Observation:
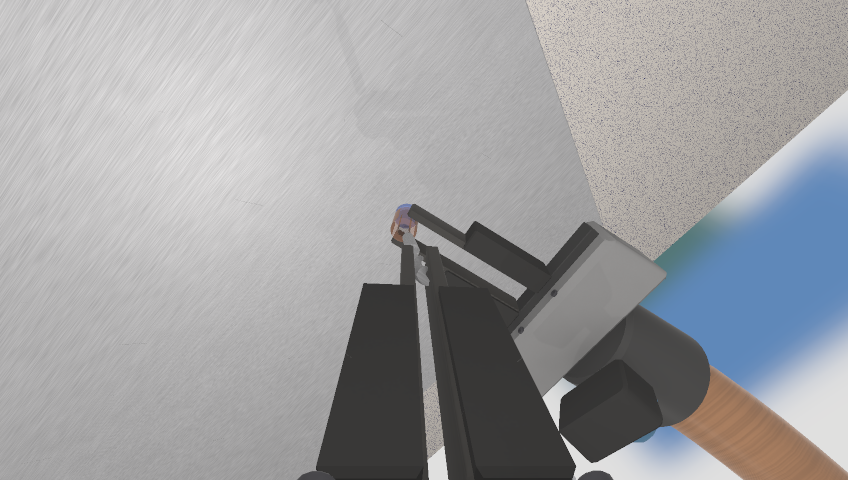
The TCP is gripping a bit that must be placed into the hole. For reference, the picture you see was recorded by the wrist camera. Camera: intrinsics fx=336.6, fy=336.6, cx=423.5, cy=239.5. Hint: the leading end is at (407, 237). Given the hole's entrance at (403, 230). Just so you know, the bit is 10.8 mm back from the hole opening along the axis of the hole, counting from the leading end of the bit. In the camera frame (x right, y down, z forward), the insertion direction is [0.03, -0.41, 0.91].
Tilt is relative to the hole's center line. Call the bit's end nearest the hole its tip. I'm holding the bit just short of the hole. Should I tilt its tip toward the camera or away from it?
Toward the camera.
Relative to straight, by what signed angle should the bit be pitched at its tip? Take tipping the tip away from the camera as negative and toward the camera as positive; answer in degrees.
+14.6°
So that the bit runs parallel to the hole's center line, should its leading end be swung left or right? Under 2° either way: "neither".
right
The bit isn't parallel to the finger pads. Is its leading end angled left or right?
left
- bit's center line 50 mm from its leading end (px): (415, 257)
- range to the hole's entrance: 21.1 cm
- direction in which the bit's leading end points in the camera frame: [-0.11, -0.19, 0.98]
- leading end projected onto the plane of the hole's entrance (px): (409, 230)
